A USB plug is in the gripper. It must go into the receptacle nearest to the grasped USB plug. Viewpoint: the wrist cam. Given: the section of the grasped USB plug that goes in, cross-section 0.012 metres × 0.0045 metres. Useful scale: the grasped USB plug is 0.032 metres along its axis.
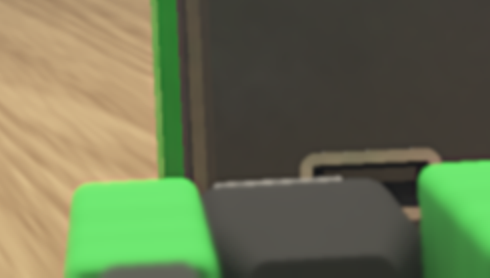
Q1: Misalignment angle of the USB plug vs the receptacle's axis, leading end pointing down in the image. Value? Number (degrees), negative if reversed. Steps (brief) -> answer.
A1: Leading end at (278,204)
20 mm back along its center line: (304,258)
If it were straight, that would be at (304,259)
The difference has a component of 0.9 px up in the image
At about 12.35 px/mm, that's 0.9 / 12.35 = 0.1 mm
Its back end leans asin(0.1 / 20) = 0° that way
Final answer: 0
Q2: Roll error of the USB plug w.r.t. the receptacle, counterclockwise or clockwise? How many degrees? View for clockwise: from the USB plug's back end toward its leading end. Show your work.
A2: Across its leading end, its midline runs from (215,207) to (342,200)
Matched to the receptacle, that would run from (215,207) to (342,201)
So it's rolled about 0°
Final answer: 0°
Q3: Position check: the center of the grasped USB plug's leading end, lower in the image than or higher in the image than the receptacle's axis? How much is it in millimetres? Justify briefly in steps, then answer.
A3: Leading end at (278,204), receptacle at (371,185)
Gap along the axis ≈ 17.3 mm
Pushed straight in, it lands at (261,167)
Its miss has a component of 18.7 px up in the image
Scale that way ≈ 9.63 px/mm
Offset = 18.7 / 9.63 = 1.9 mm
Final answer: 1.9 mm higher
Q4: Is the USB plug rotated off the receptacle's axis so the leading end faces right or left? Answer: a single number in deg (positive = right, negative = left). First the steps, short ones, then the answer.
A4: Leading end at (278,204)
20 mm back along its center line: (304,258)
If it were straight, that would be at (304,259)
The difference has a component of 0.0 px right
At about 12.26 px/mm, that's 0.0 / 12.26 = 0.0 mm
Its back end leans asin(0.0 / 20) = 0° that way
Final answer: 0
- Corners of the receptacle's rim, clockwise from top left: (311,164), (430,159), (432,206), (313,212)
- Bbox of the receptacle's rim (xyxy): [311, 159, 432, 212]
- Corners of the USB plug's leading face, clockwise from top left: (213,183), (341,176), (344,224), (216,231)
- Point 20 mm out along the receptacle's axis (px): (407,231)
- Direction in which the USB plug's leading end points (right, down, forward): [-0.01, 0.03, 1.00]
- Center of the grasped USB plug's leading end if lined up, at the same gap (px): (401,224)
